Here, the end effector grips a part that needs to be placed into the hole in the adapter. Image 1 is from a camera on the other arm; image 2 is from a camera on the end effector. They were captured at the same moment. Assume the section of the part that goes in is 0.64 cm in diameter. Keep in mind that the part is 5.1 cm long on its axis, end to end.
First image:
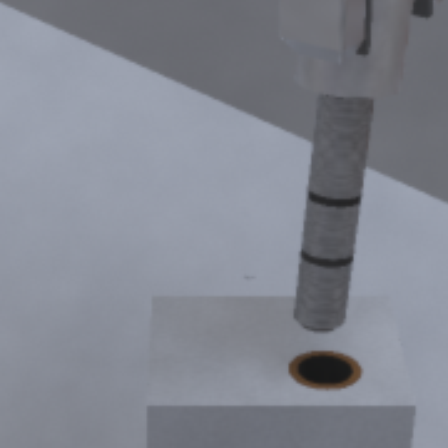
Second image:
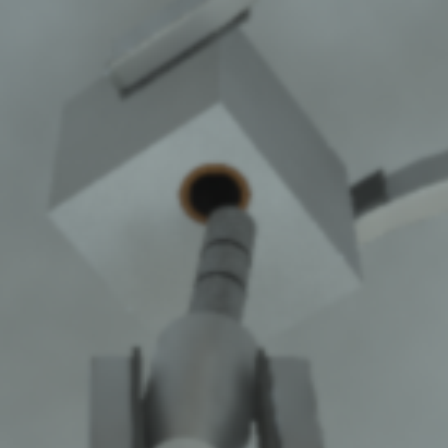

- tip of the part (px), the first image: (318,324)
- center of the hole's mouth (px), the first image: (325,370)
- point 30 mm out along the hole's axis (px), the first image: (339,148)
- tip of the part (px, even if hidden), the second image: (232,225)
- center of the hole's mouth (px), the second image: (214,195)
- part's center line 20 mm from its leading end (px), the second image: (216,309)
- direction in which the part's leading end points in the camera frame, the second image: [0.17, -0.52, 0.83]
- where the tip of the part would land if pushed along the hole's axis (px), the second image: (231,196)
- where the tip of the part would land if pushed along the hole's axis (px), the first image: (315,376)
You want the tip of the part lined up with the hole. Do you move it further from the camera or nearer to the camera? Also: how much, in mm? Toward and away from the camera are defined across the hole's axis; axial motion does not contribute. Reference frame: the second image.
0 mm
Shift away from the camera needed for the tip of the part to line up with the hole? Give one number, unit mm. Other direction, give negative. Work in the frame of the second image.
0
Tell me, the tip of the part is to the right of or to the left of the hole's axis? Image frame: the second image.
right
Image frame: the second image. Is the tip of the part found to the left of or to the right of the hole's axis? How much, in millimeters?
2 mm right
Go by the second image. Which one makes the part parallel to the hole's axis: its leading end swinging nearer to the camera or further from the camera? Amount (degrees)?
0°
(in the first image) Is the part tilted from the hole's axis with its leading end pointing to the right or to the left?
left
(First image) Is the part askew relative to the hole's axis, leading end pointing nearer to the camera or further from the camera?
nearer
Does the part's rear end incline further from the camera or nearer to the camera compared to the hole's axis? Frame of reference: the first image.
further
